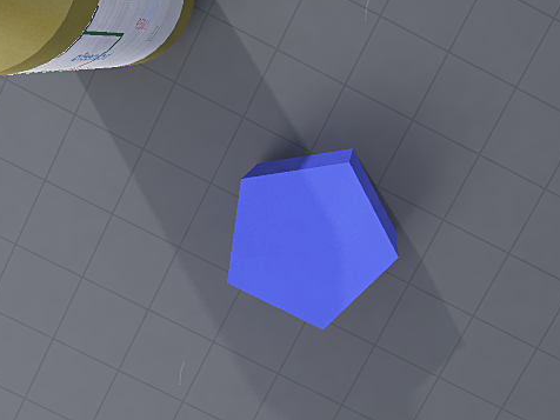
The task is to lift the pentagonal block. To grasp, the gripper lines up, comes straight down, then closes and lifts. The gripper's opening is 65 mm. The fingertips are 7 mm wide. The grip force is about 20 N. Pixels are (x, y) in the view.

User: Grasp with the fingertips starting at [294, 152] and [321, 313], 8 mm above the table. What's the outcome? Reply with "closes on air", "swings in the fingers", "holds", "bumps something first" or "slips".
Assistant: holds
